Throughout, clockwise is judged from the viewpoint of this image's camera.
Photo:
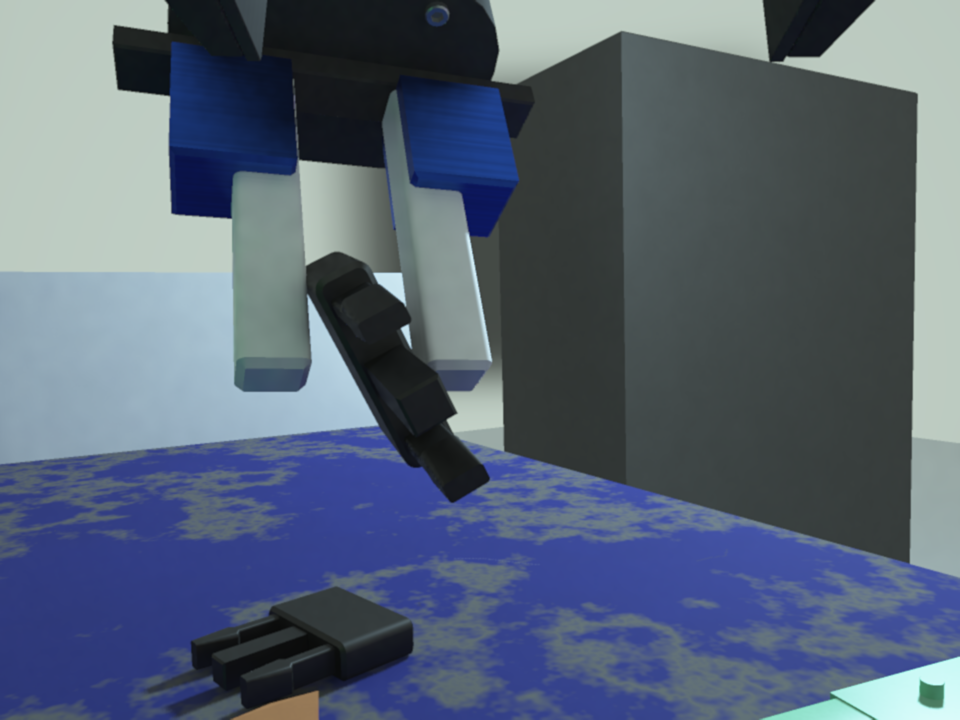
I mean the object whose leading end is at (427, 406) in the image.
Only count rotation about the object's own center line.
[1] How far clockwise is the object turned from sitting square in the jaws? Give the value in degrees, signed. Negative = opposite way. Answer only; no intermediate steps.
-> -30
